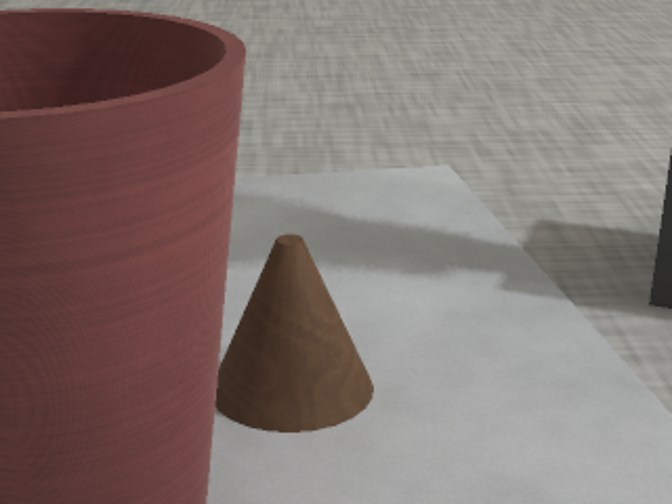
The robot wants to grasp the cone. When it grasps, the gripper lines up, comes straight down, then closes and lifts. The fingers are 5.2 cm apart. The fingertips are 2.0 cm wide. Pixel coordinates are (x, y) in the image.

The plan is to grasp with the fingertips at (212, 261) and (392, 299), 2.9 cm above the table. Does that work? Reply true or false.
true
